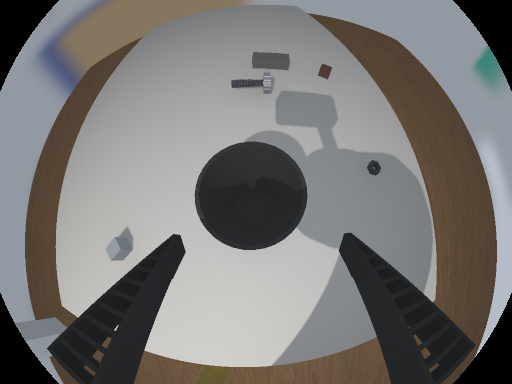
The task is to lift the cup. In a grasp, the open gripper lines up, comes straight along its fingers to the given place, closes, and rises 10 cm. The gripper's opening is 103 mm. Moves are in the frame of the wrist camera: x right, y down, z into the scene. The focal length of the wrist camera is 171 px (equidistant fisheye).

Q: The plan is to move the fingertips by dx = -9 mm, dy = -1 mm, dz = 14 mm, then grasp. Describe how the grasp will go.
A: It slips out of the fingers as they lift.

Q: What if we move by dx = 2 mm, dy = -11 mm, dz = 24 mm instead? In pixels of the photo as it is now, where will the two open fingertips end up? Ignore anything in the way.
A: (197, 221) and (330, 220)

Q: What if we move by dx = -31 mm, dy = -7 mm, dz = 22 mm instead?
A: (160, 224) and (289, 227)

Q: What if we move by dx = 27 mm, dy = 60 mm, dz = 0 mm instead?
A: (228, 318) and (358, 306)

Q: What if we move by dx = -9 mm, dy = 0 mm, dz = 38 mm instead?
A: (190, 230) and (310, 230)

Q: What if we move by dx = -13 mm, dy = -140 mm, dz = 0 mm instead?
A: (182, 61) and (310, 55)

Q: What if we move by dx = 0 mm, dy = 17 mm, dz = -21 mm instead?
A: (172, 281) and (352, 280)

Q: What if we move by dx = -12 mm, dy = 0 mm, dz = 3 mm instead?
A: (170, 240) and (323, 242)
